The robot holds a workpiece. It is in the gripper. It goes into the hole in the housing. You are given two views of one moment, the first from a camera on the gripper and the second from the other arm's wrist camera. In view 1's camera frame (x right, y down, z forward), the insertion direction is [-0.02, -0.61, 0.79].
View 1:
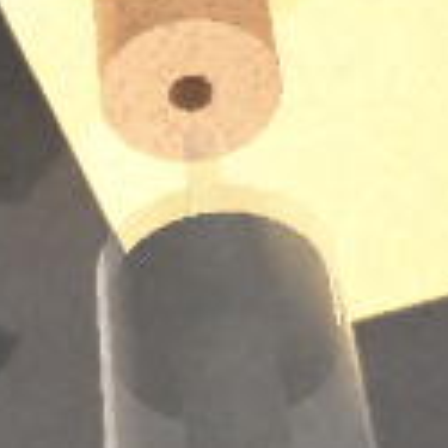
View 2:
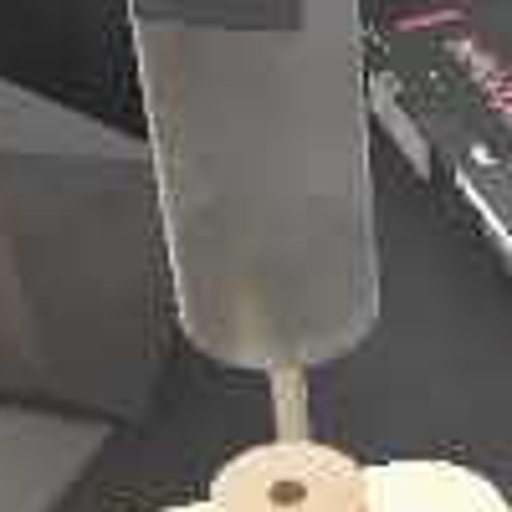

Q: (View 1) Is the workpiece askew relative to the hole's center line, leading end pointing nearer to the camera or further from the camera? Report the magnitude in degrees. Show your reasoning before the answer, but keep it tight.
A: Leading end at [200, 139]
30 mm back along its center line: [235, 413]
If it were straight, that would be at [235, 413]
The difference has a component of 0.0 px nearer to the camera
At about 9.06 px/mm, that's 0.0 / 9.06 = 0.0 mm
Its tail end leans asin(0.0 / 30) = 0° that way
So: 0 degrees
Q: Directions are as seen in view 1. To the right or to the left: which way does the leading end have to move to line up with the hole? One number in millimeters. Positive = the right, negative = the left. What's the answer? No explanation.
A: -0.3
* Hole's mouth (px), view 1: [191, 93]
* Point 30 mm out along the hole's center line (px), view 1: [222, 345]
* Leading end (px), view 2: [294, 436]
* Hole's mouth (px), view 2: [288, 492]
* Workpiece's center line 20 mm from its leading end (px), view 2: [275, 272]
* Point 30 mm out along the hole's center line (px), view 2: [258, 251]
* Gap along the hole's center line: 7.8 mm
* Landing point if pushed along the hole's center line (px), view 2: [301, 493]
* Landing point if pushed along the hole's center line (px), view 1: [192, 81]
